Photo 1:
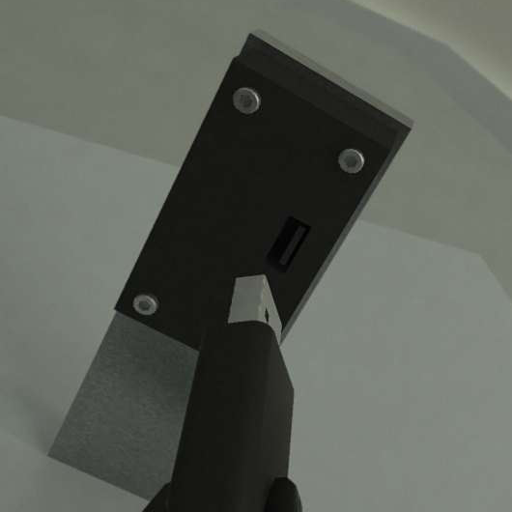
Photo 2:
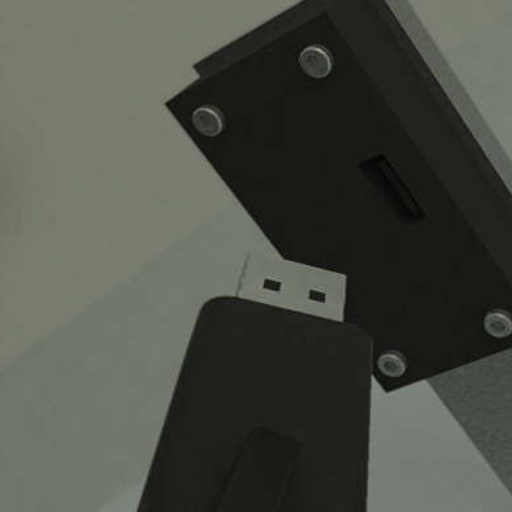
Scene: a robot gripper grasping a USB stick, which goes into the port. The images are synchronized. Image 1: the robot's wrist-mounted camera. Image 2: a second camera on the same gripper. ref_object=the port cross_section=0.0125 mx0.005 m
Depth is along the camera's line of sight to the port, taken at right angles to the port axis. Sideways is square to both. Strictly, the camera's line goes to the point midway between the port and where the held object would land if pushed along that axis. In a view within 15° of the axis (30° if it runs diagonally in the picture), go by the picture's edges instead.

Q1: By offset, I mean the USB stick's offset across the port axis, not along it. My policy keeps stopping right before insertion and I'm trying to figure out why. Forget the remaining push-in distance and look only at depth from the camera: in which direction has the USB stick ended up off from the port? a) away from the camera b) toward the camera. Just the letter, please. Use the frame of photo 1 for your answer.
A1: b
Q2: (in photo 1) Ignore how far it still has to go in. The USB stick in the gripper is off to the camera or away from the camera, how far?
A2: To the camera, 5.2 mm.
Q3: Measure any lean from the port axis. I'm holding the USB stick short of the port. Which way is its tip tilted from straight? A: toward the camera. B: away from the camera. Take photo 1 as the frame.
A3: A
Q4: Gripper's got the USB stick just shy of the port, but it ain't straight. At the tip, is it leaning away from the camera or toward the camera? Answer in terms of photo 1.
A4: Toward
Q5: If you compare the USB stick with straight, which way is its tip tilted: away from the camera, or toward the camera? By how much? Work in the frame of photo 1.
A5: Toward the camera, 10 degrees
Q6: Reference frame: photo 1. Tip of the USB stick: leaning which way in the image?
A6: Left
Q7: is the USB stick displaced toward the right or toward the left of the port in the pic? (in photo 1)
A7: toward the right
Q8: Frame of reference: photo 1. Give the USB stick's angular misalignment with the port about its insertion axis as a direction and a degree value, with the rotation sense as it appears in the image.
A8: anticlockwise 35 deg
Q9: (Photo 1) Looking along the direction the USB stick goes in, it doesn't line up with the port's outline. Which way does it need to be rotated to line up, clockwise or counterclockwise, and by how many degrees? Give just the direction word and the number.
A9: clockwise 35
